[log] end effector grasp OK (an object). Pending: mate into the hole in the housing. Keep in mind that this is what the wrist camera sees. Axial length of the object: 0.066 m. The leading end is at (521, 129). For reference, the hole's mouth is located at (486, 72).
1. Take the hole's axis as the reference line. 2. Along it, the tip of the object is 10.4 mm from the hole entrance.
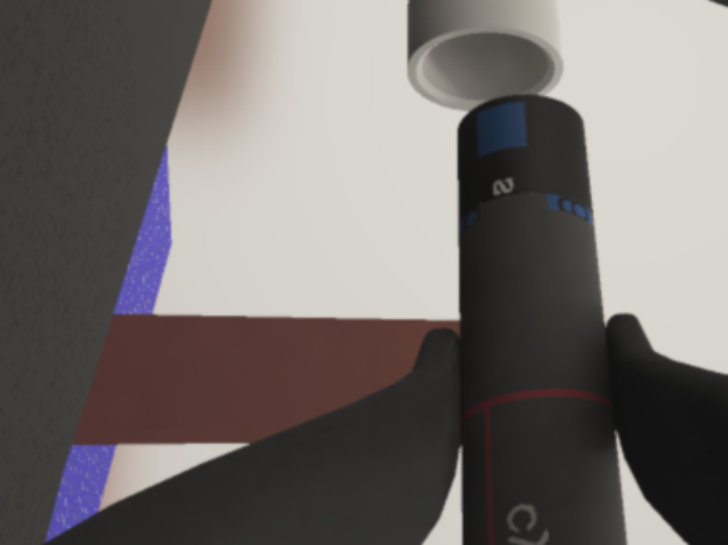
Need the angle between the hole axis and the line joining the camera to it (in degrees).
57°

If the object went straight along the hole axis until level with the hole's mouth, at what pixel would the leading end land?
(517, 69)

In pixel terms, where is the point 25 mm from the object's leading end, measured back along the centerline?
(530, 289)

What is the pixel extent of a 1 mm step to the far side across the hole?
3.7

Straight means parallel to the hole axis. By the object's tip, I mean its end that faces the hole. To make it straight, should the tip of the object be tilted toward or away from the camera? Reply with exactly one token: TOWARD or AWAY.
TOWARD

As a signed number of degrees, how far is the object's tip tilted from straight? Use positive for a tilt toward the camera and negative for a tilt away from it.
-4°

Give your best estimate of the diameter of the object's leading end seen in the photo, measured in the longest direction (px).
127 px

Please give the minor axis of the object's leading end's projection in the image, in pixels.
70 px

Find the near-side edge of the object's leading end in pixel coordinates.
(520, 92)

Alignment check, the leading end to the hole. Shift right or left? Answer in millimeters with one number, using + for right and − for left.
-5

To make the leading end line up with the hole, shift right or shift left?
left

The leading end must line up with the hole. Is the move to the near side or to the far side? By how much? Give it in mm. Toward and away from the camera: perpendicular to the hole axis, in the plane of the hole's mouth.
0 mm

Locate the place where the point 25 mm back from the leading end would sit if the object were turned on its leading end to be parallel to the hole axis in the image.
(530, 295)
